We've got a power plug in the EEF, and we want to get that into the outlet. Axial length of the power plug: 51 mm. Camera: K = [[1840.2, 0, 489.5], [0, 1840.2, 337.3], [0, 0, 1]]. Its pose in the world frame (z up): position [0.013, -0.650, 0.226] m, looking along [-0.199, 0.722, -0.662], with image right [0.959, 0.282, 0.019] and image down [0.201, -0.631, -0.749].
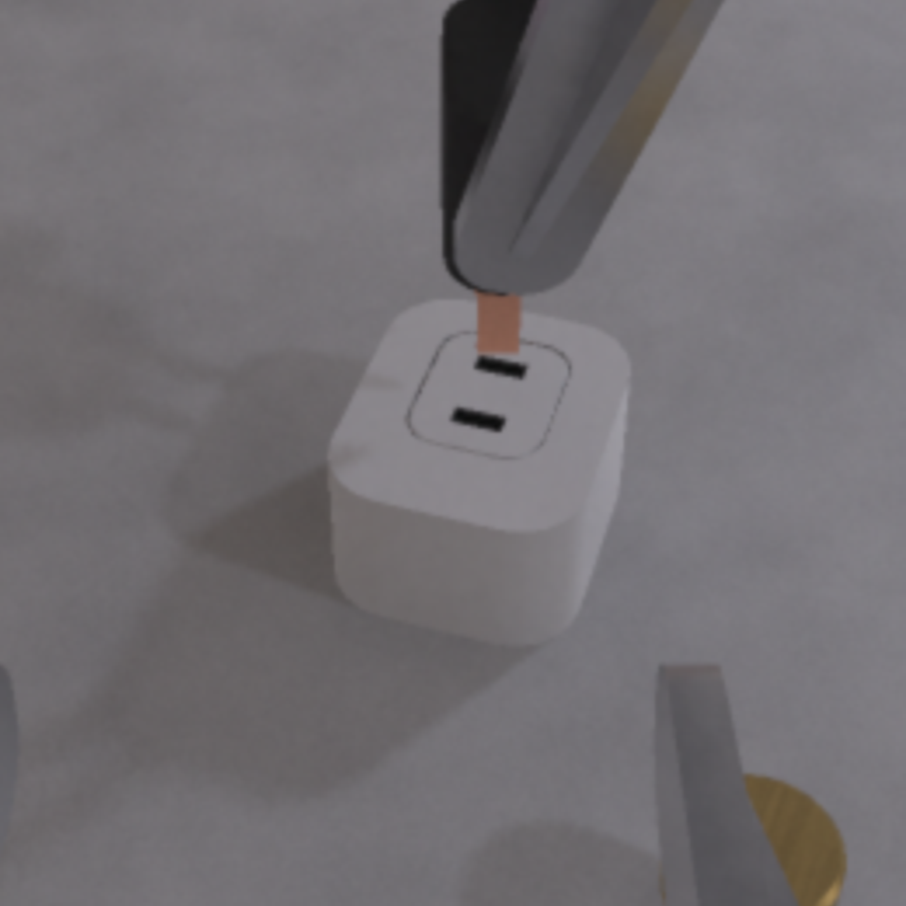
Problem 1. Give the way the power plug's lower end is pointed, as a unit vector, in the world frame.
[-0.02, 0.06, -1.00]

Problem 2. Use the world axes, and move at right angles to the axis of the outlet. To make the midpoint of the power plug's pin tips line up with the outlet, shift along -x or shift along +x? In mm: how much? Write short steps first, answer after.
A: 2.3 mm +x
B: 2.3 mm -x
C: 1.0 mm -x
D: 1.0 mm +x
Move right ≈ -0.6 mm, along [0.96, 0.26, 0.00]
Move to the far side ≈ 1.6 mm, along [-0.26, 0.96, 0.00]
x: -0.6 × 0.96 + 1.6 × -0.26 = -1.0 mm
Answer: C

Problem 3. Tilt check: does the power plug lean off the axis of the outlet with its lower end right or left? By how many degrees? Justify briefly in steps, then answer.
Lower end at x=495, y=321
50 mm back along its center line: x=504, y=54
If it were straight, that would be at x=503, y=40
The difference has a component of 1.4 px right
At about 7.5 px/mm, that's 1.4 / 7.5 = 0.2 mm
Its tail end leans asin(0.2 / 50) = 0° that way
Answer: 0 deg

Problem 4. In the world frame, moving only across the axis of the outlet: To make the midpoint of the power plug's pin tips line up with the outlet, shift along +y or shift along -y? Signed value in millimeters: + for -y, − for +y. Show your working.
Move right ≈ -0.6 mm, along [0.96, 0.26, 0.00]
Move to the far side ≈ 1.6 mm, along [-0.26, 0.96, 0.00]
y: -0.6 × 0.26 + 1.6 × 0.96 = 1.4 mm
Answer: -1.4

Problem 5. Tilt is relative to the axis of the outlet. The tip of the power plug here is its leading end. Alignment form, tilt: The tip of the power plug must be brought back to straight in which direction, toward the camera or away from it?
The tip must be brought back 4° toward the camera.

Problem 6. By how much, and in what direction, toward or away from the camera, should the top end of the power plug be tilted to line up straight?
4° away from the camera

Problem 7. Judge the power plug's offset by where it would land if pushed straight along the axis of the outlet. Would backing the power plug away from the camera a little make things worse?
No

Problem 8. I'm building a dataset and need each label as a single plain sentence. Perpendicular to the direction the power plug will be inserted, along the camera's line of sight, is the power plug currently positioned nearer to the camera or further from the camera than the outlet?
It is positioned nearer to the camera.

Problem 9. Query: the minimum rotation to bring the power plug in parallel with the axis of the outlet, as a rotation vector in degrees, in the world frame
[-4, -1, 0]

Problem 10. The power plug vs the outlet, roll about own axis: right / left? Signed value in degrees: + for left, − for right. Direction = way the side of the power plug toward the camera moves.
-19

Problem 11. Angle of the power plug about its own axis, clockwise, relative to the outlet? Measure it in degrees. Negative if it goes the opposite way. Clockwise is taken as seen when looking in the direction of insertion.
-19
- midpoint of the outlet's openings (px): x=489, y=392
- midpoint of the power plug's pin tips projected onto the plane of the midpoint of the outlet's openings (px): x=493, y=399
